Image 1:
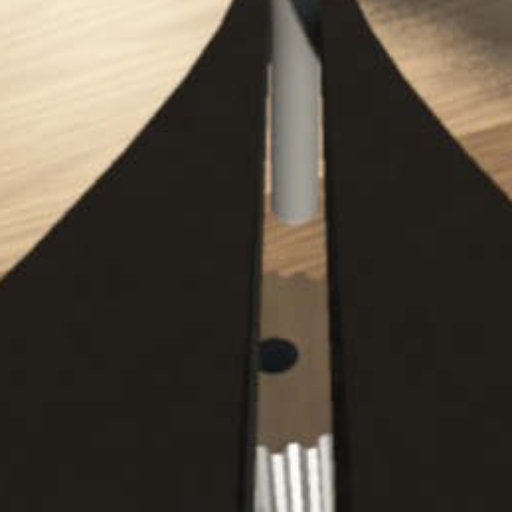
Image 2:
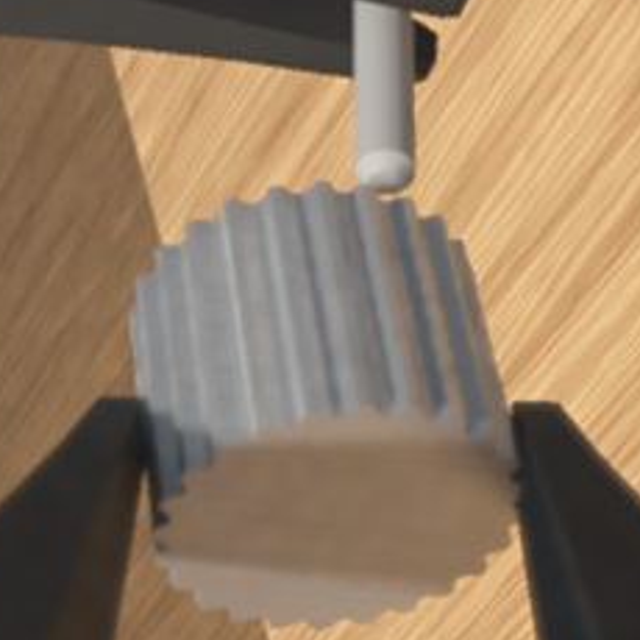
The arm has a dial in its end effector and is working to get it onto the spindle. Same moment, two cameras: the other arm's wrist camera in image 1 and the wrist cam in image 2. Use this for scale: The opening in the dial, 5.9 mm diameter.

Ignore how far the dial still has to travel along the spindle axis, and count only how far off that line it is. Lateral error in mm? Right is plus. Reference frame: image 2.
-7 mm
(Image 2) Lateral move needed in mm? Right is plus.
7 mm
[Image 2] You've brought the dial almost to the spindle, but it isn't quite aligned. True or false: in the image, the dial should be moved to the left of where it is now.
False
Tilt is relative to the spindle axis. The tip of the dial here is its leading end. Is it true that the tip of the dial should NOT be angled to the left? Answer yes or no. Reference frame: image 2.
yes
